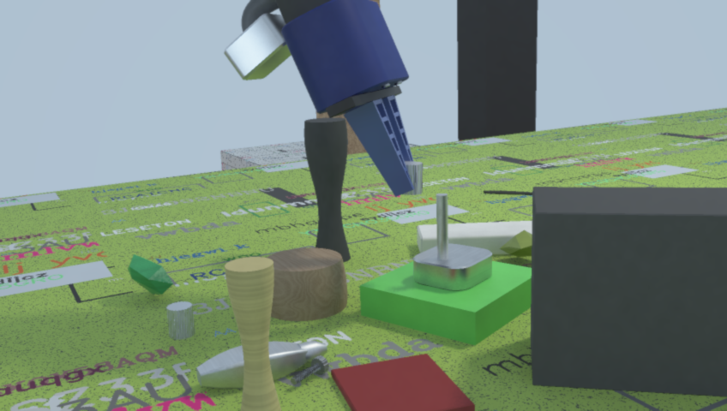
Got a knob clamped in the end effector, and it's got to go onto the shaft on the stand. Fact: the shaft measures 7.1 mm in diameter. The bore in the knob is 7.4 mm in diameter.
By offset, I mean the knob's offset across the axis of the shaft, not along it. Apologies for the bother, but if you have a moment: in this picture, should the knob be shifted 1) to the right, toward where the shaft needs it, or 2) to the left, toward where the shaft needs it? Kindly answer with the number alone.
1
